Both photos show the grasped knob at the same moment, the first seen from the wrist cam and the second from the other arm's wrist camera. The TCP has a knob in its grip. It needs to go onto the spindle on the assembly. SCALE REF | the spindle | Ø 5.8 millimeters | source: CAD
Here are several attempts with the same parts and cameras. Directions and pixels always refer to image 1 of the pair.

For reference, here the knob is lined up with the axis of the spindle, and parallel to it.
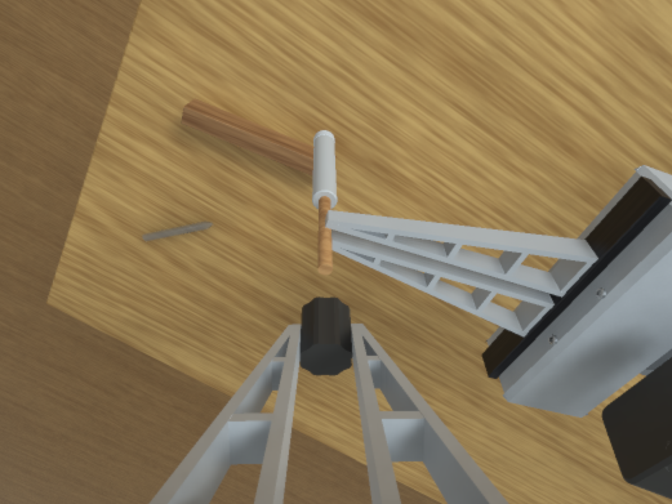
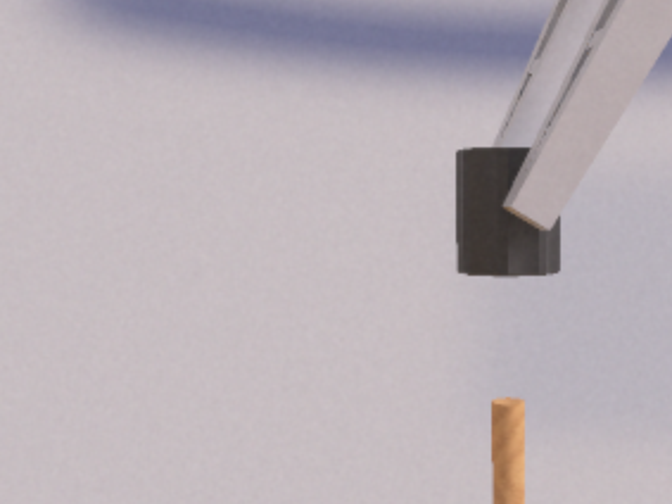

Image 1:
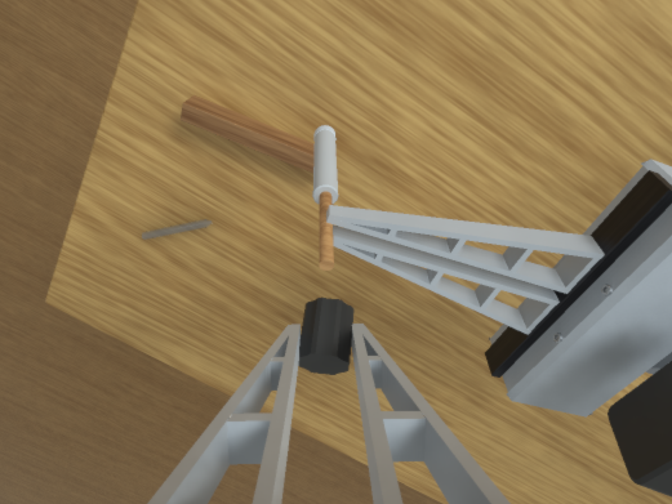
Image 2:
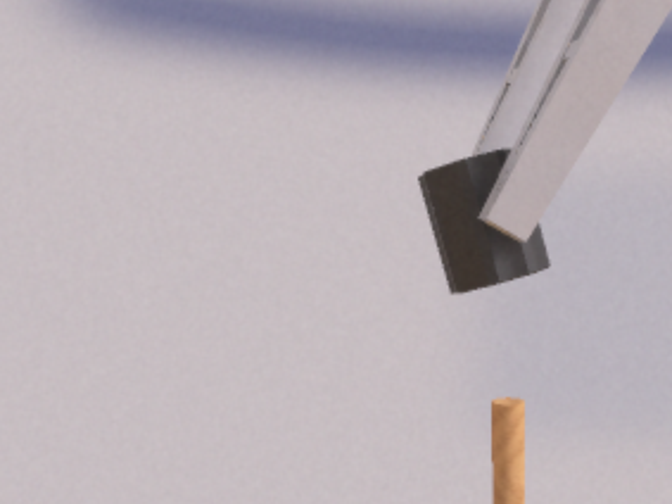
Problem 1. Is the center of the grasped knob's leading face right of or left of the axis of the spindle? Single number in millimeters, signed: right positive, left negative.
1
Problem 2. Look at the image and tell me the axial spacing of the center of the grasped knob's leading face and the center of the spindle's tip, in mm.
21 mm

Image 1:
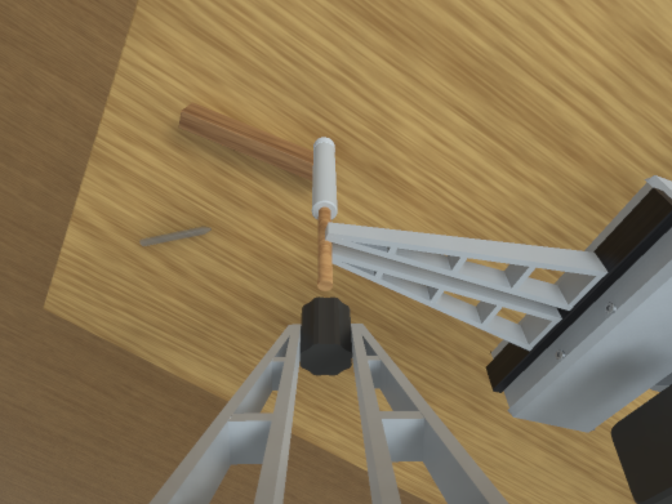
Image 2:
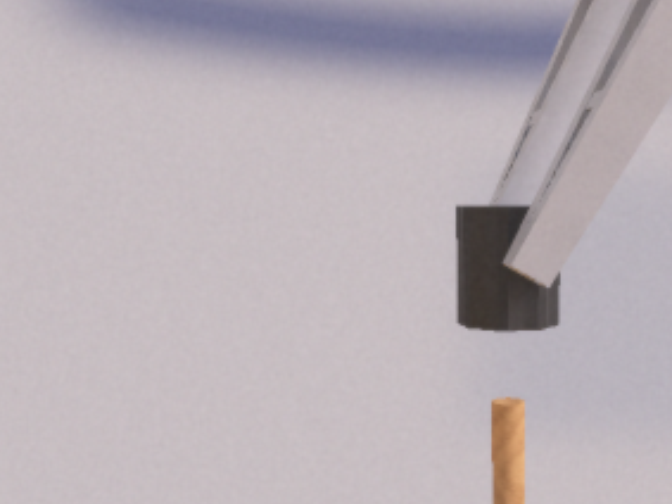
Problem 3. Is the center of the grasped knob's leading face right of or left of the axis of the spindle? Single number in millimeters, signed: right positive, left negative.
0
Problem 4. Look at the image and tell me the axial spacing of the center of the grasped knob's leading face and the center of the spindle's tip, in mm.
14 mm

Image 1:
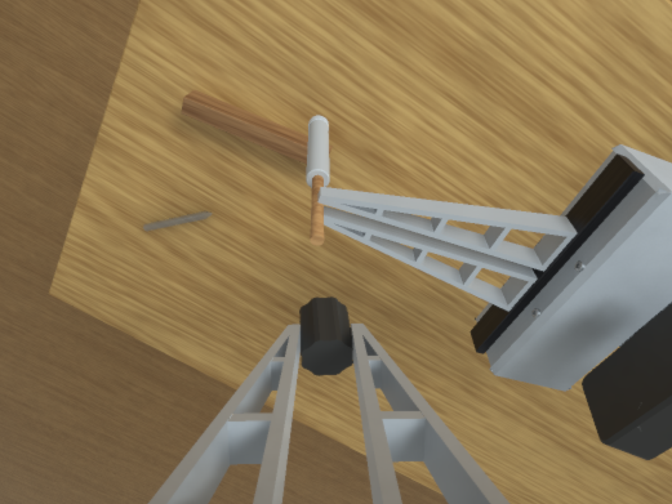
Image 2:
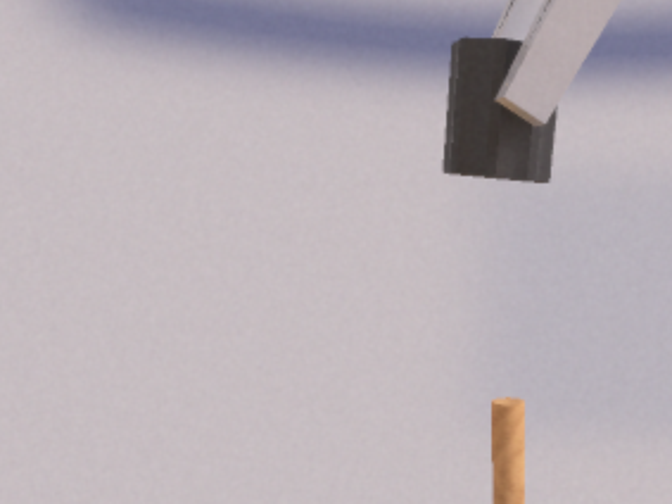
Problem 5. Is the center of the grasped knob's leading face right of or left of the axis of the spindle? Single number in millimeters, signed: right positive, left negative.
2
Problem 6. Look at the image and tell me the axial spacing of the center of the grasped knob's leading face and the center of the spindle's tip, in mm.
38 mm

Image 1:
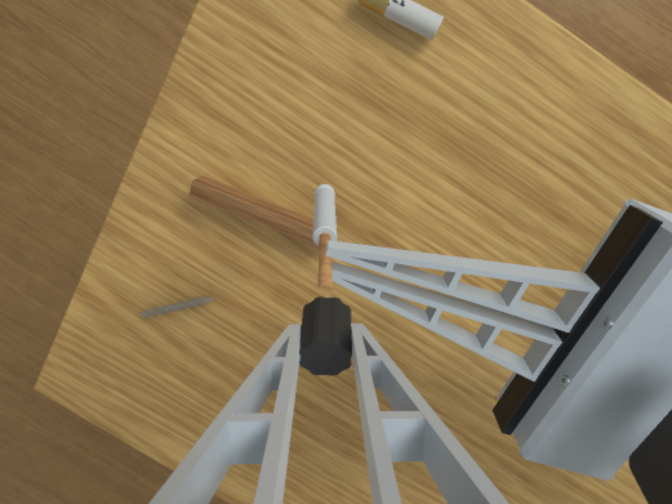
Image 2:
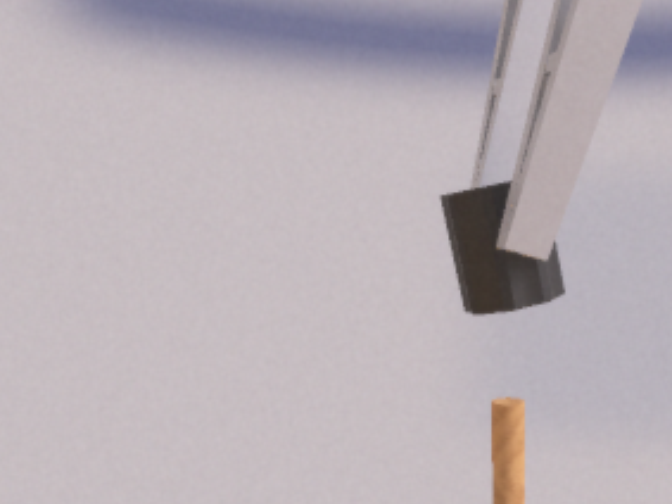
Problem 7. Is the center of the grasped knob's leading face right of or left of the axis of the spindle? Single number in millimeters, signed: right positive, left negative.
0
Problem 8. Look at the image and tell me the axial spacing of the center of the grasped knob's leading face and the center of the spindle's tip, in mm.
17 mm

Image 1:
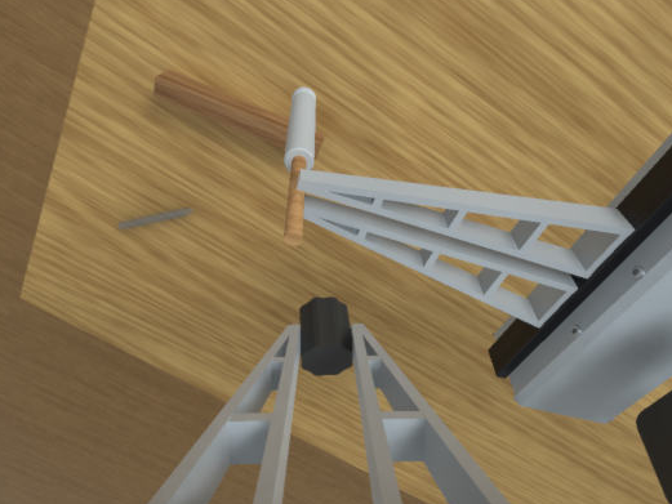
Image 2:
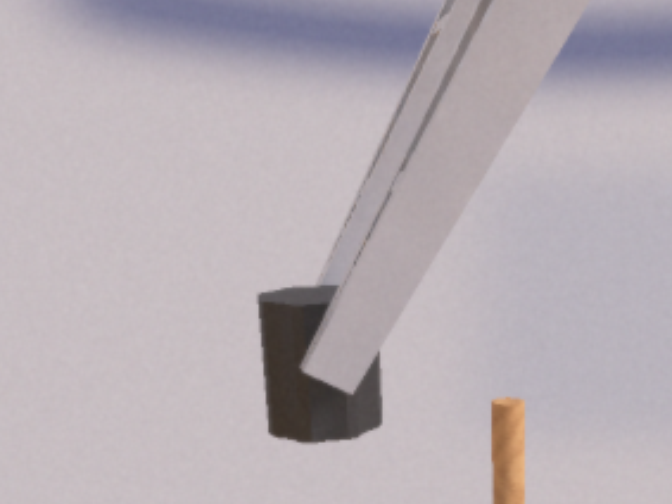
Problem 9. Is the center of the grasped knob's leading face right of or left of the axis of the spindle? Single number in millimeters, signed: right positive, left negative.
11
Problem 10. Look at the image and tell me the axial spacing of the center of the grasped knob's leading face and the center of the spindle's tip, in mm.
1 mm
